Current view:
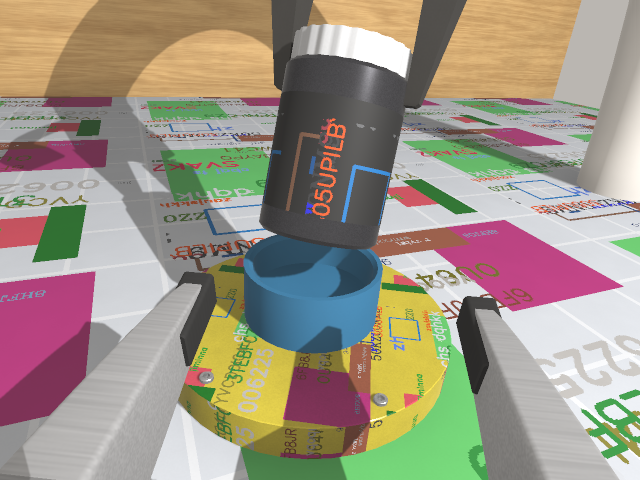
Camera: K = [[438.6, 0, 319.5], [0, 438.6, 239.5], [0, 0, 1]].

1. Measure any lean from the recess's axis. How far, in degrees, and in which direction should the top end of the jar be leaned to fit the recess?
7° to the left
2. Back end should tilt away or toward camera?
toward
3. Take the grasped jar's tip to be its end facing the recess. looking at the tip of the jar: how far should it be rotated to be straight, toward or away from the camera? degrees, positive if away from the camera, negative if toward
+18°
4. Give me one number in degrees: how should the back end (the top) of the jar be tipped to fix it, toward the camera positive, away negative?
+18°
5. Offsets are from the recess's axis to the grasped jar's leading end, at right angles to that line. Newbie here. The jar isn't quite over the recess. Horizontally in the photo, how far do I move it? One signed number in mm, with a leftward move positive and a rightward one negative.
+0.9 mm
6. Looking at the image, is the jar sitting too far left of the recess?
No
